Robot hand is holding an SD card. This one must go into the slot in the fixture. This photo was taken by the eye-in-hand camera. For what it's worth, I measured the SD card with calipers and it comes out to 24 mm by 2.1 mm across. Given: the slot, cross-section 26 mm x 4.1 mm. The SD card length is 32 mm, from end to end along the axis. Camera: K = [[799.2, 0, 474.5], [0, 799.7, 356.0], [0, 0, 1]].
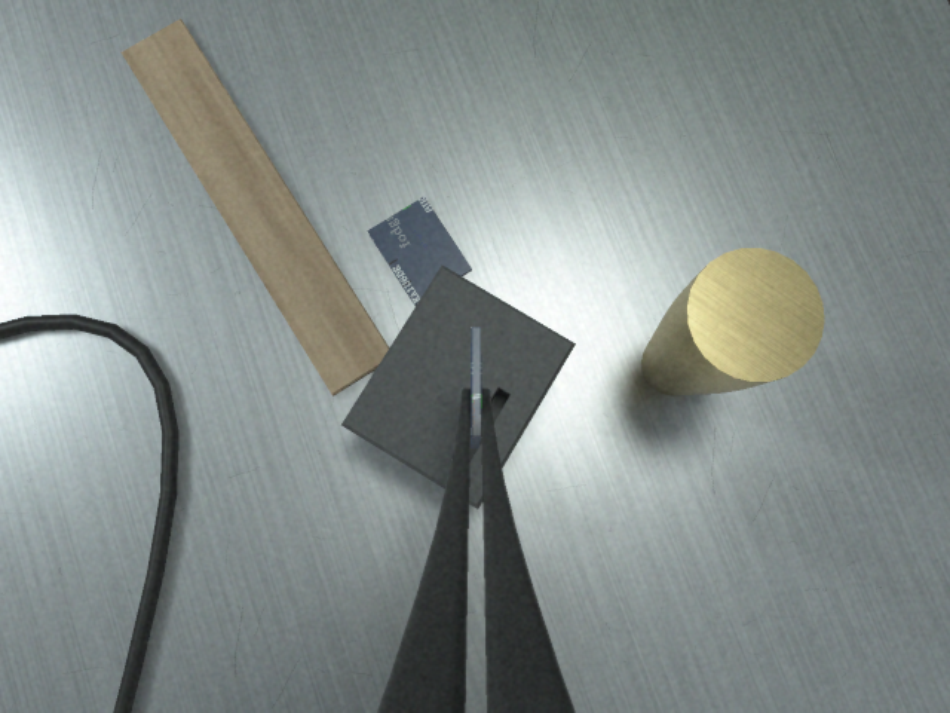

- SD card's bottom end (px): (474,401)
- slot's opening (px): (482,428)
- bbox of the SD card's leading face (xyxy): [470, 355, 478, 448]
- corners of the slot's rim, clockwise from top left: (498,387), (510,394), (465,469), (453,462)
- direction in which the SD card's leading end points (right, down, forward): [-0.02, 0.19, 0.98]
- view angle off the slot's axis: 4°
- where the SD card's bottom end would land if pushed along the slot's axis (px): (474,413)
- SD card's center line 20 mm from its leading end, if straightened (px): (474,392)

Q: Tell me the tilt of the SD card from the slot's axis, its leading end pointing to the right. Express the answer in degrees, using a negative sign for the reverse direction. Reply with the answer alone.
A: -1

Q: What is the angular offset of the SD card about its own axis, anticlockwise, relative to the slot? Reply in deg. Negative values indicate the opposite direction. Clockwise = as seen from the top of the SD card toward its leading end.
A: 31

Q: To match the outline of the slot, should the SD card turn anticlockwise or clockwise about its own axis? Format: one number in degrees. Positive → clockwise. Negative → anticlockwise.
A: 31

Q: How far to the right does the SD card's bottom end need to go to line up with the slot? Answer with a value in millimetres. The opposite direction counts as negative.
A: 2.4

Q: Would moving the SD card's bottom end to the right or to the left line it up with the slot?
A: right

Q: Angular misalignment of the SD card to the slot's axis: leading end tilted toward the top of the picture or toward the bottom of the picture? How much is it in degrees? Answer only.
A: 2° down

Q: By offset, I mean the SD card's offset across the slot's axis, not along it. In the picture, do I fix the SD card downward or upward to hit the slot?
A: Fix it downward in the picture.
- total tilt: 2°
